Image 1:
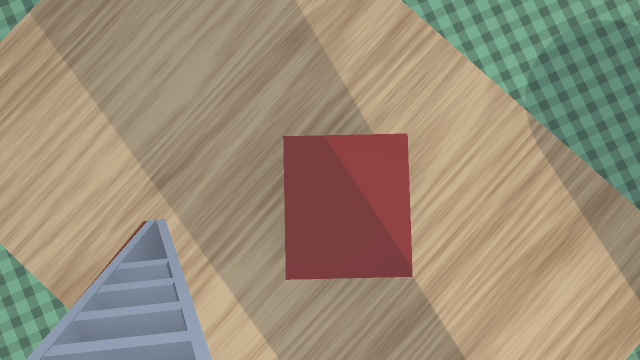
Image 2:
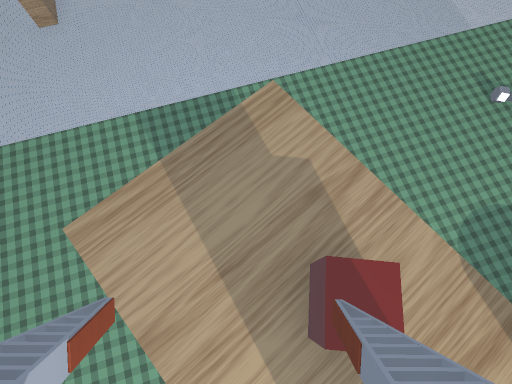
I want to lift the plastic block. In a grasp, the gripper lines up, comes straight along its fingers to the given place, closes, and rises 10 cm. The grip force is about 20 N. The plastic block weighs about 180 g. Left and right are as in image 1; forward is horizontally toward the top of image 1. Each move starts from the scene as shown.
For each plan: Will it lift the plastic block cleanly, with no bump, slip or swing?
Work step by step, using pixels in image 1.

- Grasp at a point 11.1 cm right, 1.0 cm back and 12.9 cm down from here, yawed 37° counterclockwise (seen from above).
Open fingertips: (318, 300) and (439, 186)
Their height above the table: 1.6 cm
Way in: clear.
The fingers overlap it by 3.6 cm from their tips.
They meet a corner or a slope.
That's too steep for friction to hold.
Answer: No.

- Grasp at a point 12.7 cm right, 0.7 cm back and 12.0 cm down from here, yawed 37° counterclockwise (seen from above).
Open fingertips: (349, 298) and (475, 179)
Their height above the table: 2.6 cm
Way in: clear.
The fingers overlap it by 1.7 cm from their tips.
They only catch its edge, so the first finger pushes it aside.
Answer: No.

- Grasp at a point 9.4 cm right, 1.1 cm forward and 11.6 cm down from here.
Open fingertips: (262, 213) and (438, 194)
Their height above the table: 2.9 cm
Way in: clear.
The fingers overlap it by 3.5 cm from their tips.
Width at the pads: 5.4 cm
Once gripped, the pads press on it head-on.
Weight: about 180 g
Center of mass: (342, 204)
The pads can hold that.
Answer: Yes.

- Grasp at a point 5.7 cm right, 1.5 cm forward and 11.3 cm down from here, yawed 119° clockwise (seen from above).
Open fingertips: (241, 280) and (312, 114)
Their height above the table: 3.3 cm
Way in: clear.
The fingers overlap it by 2.2 cm from their tips.
They meet a corner or a slope.
That's too steep for friction to hold.
Answer: No.

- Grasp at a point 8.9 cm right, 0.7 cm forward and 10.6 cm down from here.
Open fingertips: (250, 222) and (435, 202)
Their height above the table: 3.9 cm
Way in: clear.
The fingers overlap it by 2.5 cm from their tips.
Width at the pads: 5.5 cm
Once gripped, the pads press on it about 5° from head-on.
Weight: about 180 g
Center of mass: (342, 204)
The pads can hold that.
Answer: Yes.

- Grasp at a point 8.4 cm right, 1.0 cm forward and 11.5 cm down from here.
Open fingertips: (242, 215) and (419, 196)
Their height above the table: 3.0 cm
Way in: clear.
The fingers overlap it by 3.4 cm from their tips.
Width at the pads: 5.4 cm
Once gripped, the pads press on it head-on.
Weight: about 180 g
Center of mass: (342, 204)
The pads can hold that.
Answer: Yes.
